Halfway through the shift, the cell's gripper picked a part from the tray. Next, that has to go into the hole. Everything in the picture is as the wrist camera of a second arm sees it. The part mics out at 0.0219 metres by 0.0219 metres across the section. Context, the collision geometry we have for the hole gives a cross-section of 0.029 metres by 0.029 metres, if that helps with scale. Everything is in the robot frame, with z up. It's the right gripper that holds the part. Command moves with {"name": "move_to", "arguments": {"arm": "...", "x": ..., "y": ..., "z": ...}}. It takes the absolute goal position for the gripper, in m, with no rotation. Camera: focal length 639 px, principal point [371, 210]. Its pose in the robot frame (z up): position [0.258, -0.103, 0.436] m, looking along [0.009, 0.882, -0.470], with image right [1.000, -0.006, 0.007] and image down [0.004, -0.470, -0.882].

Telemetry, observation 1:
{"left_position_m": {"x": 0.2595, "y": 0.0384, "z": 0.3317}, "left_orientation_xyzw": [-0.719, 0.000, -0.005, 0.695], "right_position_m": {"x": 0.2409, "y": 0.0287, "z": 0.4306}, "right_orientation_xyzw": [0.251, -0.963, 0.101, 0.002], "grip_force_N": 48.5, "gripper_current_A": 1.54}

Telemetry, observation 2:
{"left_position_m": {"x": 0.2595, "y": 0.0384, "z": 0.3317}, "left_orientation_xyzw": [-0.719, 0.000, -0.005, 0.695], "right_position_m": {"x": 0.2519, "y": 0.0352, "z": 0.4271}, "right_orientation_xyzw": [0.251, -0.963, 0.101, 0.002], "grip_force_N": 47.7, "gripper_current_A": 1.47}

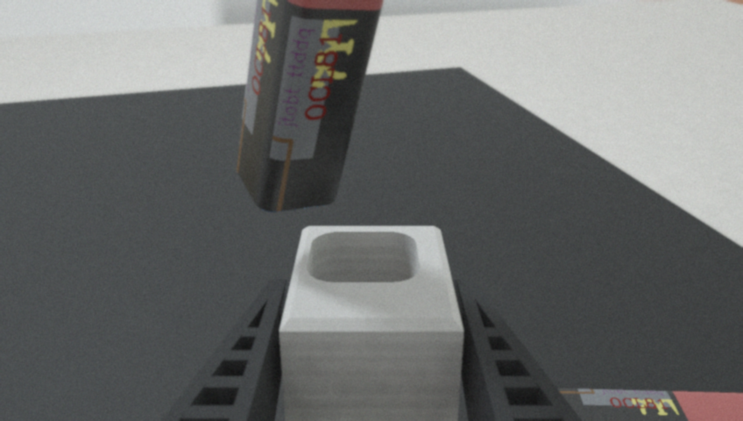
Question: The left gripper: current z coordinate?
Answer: 0.3317 m
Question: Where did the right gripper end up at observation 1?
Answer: {"x": 0.2409, "y": 0.0287, "z": 0.4306}
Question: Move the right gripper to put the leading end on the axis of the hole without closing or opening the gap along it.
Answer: {"name": "move_to", "arguments": {"arm": "right", "x": 0.2720, "y": 0.0313, "z": 0.4275}}
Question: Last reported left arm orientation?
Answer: [-0.719, 0.000, -0.005, 0.695]
